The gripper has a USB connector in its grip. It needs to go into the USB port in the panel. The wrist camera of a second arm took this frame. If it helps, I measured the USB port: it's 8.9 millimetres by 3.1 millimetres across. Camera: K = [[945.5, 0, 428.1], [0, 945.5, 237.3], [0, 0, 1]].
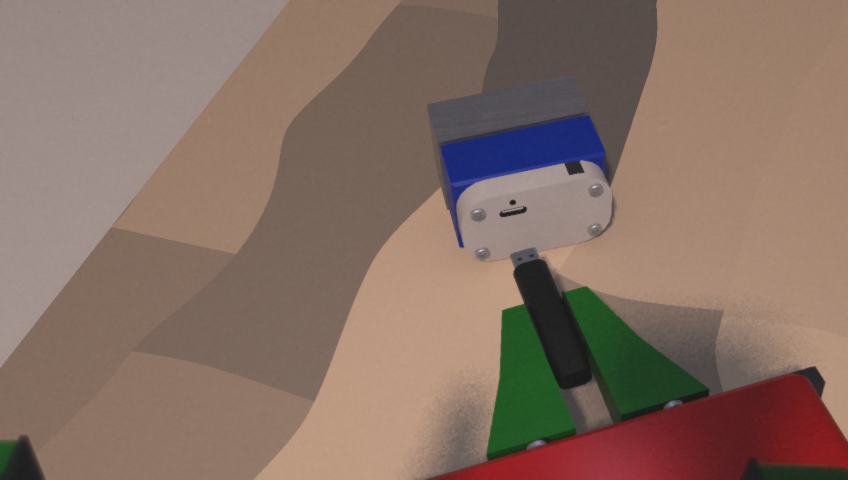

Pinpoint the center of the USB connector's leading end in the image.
(522, 252)
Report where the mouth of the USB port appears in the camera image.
(513, 211)
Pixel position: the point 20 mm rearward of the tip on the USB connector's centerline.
(543, 301)
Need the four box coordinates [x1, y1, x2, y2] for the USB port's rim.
[499, 206, 527, 217]
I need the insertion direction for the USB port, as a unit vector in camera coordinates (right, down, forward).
[-0.17, -0.71, 0.68]
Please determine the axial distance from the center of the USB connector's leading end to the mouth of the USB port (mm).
17.1
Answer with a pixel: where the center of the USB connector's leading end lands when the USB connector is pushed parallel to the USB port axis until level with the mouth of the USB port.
(509, 212)
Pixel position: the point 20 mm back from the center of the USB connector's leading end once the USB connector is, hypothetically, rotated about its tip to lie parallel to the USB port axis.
(539, 303)
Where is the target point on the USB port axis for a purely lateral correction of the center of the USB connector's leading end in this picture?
(526, 251)
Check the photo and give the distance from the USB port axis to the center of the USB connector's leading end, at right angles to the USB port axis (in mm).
1.2
